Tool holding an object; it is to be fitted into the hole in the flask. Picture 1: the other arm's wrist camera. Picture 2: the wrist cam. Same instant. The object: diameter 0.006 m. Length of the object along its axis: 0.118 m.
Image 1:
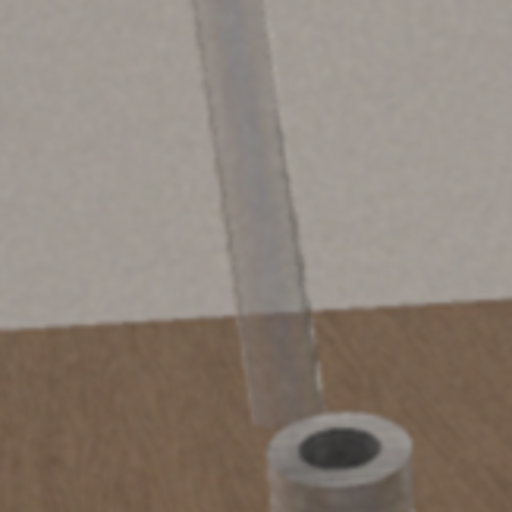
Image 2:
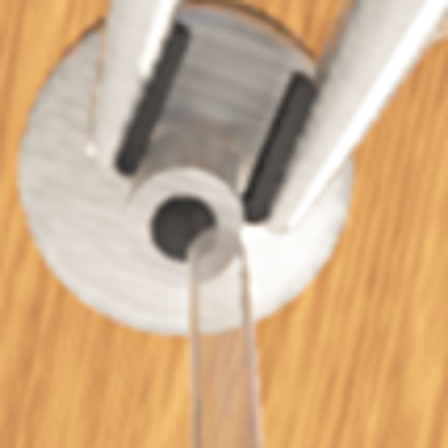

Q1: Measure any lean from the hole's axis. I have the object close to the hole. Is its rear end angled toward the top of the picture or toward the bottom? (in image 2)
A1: Bottom

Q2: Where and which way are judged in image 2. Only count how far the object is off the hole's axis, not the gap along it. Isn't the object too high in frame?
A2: No

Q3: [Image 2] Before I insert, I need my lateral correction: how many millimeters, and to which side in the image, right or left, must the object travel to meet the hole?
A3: 3.5 mm, left

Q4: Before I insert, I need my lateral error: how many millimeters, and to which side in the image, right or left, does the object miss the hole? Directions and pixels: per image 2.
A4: 3.5 mm, right
